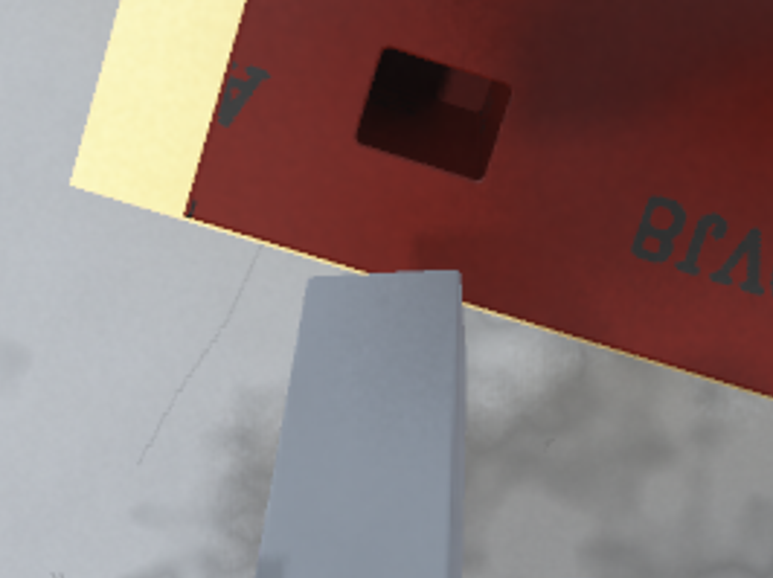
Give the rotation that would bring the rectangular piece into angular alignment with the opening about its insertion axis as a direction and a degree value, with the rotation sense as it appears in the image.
clockwise 21 deg

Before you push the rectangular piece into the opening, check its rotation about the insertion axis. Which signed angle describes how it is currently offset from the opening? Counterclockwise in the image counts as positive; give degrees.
+21°

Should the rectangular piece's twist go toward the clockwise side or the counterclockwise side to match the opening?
clockwise

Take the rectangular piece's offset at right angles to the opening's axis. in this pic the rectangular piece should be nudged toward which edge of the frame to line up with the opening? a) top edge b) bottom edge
a

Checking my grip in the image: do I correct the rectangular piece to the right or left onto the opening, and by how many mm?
Right, 2 mm

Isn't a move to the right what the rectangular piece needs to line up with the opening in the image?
Yes

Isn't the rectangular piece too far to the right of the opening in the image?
No

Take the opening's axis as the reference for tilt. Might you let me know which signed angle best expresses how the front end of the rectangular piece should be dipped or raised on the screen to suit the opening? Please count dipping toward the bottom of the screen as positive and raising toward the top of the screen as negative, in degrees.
+10°

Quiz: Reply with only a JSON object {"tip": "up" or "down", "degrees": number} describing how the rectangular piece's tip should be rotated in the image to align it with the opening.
{"tip": "down", "degrees": 10}

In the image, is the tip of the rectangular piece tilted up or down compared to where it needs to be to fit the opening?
up
